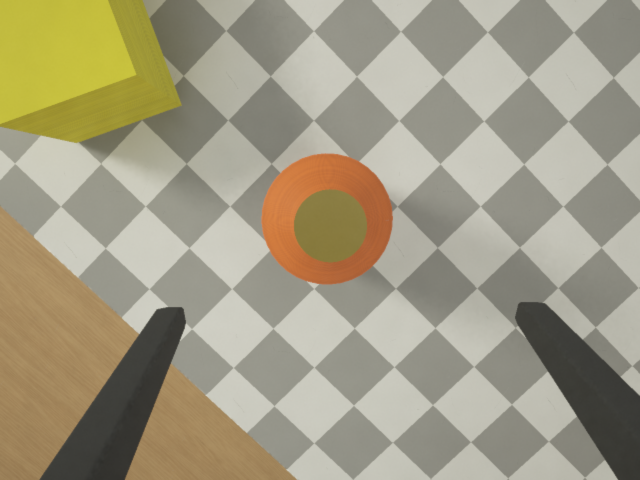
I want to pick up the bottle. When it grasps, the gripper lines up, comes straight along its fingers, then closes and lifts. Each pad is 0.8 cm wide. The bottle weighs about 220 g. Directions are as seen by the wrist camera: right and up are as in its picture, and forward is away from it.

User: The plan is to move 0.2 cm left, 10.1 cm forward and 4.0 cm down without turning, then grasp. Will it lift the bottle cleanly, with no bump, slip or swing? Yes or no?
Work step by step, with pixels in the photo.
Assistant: Open fingertips: (243, 358) and (422, 355)
Their height above the table: 7.9 cm
Way in: clear.
Between the pads: nothing. They close 4.4 cm to the side of it.
Answer: No

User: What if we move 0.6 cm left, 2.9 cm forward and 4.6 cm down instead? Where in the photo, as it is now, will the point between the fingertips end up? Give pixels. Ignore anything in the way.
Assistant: (329, 431)

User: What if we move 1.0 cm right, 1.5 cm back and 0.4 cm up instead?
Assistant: (394, 308)

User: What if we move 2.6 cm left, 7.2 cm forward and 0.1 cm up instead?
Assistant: (281, 283)

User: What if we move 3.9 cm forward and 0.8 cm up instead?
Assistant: (343, 272)

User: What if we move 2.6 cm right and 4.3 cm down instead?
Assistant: (442, 467)

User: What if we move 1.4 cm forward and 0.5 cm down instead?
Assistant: (348, 320)

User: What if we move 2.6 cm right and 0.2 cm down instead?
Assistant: (443, 321)

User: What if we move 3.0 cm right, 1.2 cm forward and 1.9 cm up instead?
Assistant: (447, 246)
